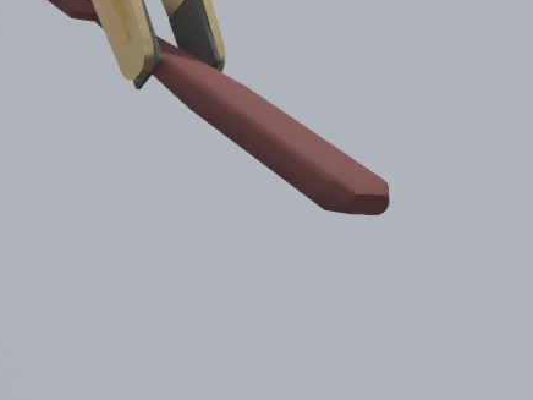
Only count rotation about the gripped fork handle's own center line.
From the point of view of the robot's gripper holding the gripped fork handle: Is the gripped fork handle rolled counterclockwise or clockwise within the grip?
counterclockwise

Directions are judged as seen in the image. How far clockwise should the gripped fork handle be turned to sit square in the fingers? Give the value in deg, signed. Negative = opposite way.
-5
